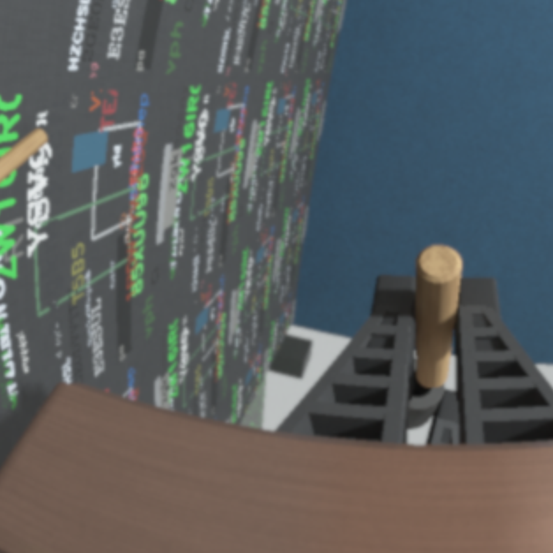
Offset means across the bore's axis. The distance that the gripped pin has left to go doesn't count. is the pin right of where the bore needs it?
yes
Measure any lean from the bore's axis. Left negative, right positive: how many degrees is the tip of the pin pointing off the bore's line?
6°
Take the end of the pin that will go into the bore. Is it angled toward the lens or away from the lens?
Toward the lens
